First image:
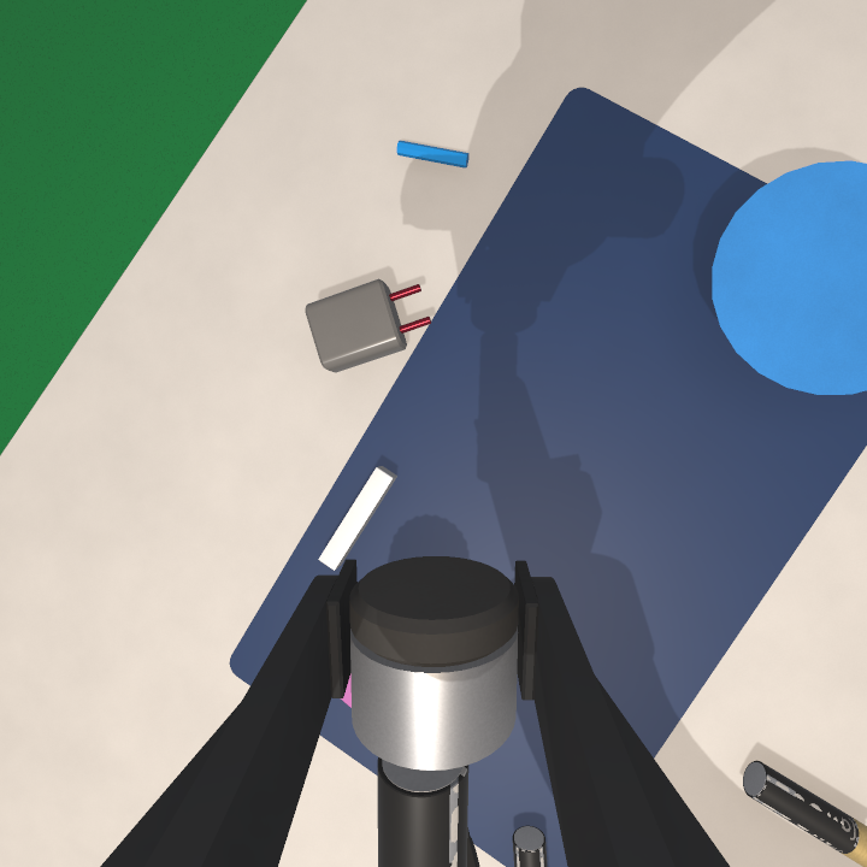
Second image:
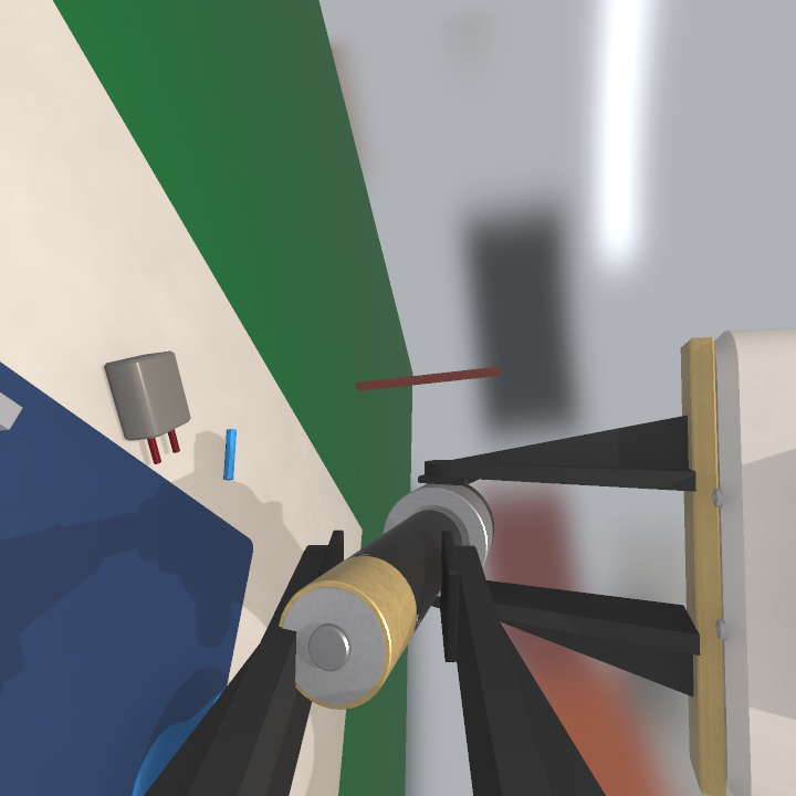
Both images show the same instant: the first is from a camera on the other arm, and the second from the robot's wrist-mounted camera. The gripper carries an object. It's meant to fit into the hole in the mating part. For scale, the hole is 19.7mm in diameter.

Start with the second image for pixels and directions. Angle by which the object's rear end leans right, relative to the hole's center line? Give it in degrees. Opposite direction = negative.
0

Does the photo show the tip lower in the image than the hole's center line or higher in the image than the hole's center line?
higher

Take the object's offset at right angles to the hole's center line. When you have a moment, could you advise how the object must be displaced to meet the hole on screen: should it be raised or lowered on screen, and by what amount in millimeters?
Lowered, 2 mm
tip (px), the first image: (423, 757)
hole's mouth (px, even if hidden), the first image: (434, 708)
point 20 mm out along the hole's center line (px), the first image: (434, 799)
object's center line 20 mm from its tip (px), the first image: (422, 845)
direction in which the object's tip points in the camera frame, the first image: [0.01, -0.99, -0.13]
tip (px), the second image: (430, 542)
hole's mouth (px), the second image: (433, 541)
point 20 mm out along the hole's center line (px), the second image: (417, 559)
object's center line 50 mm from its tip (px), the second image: (367, 607)
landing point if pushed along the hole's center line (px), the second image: (437, 534)
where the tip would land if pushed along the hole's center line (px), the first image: (423, 712)

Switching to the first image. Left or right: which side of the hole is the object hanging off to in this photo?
left

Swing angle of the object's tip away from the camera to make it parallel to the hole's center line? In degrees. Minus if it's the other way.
1

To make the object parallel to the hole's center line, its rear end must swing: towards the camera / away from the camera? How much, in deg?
towards, 1 deg
